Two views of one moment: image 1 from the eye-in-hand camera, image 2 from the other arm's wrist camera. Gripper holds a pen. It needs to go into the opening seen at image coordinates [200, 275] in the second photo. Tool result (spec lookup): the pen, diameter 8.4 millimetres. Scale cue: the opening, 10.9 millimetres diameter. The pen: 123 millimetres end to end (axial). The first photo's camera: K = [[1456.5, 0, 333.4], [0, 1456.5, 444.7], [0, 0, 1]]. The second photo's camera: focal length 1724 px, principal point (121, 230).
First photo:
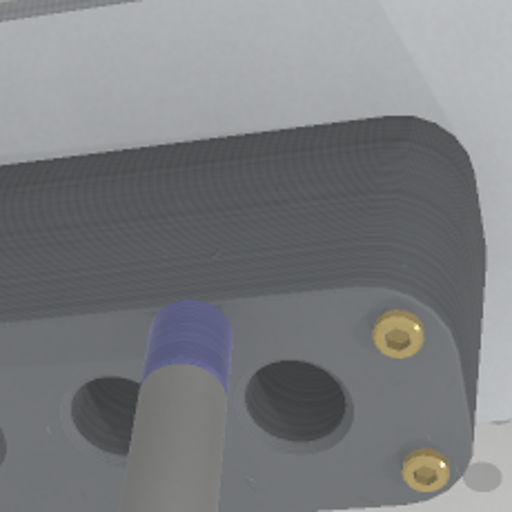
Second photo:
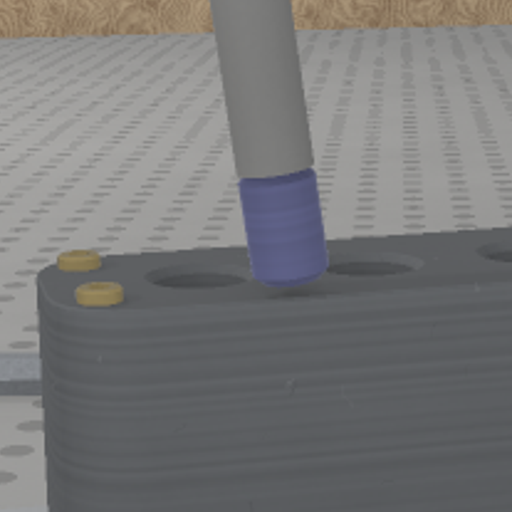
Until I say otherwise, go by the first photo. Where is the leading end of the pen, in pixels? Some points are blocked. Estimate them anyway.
(192, 329)
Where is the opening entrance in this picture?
(293, 407)
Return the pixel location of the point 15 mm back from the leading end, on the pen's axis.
(180, 417)
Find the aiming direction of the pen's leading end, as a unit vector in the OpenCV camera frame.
[-0.01, -0.61, 0.79]
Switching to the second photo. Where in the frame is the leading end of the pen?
(291, 278)
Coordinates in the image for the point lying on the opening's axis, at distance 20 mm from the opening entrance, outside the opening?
(194, 101)
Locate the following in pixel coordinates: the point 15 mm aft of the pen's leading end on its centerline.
(271, 143)
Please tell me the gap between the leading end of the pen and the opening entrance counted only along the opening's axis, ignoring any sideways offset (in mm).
2 mm
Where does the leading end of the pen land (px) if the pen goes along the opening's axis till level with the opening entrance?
(292, 294)
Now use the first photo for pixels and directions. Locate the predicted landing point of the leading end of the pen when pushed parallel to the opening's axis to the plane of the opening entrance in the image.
(195, 320)
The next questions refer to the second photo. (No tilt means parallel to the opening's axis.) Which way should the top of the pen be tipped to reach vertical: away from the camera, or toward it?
away
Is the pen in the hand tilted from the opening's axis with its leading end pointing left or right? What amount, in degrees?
Right, 7 deg
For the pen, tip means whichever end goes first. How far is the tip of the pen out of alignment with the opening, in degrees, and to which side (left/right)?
7 degrees, right
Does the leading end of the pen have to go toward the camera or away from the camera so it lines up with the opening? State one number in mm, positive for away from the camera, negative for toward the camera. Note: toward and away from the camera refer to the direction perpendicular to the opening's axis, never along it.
10
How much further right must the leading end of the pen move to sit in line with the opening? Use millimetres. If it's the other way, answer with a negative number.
-10
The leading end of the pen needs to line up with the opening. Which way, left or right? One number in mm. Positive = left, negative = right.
10
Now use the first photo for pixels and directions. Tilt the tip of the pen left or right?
Right
